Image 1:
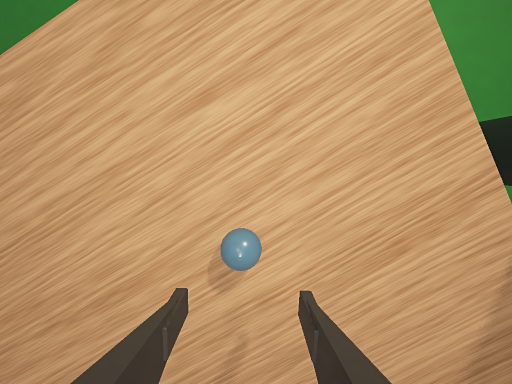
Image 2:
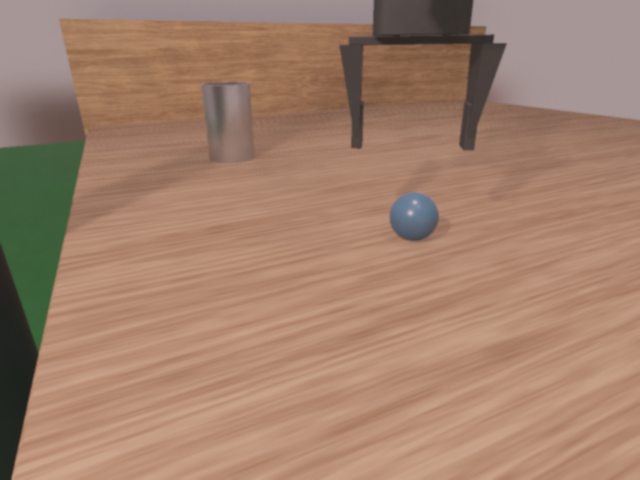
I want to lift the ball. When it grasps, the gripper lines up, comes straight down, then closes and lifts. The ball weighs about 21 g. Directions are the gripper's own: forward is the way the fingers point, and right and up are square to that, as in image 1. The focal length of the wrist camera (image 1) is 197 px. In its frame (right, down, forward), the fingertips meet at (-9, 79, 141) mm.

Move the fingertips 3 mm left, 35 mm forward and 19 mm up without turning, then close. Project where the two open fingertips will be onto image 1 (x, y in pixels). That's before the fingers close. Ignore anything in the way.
(197, 253) and (287, 255)

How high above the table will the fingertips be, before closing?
40 mm

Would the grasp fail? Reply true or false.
true

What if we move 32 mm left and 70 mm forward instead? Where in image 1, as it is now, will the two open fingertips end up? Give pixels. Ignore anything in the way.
(179, 254) and (253, 256)
